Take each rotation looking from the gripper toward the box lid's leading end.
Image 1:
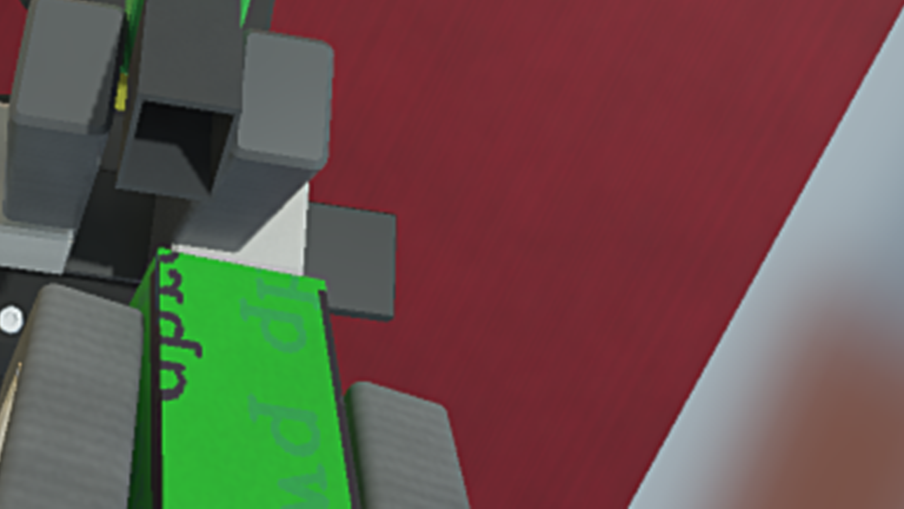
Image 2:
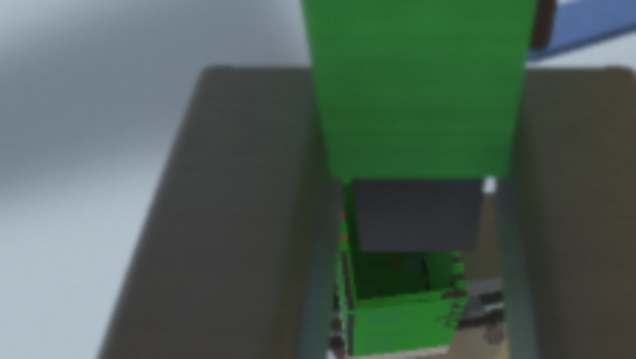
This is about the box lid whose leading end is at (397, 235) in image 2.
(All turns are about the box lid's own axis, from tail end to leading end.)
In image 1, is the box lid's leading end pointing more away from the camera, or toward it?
Away
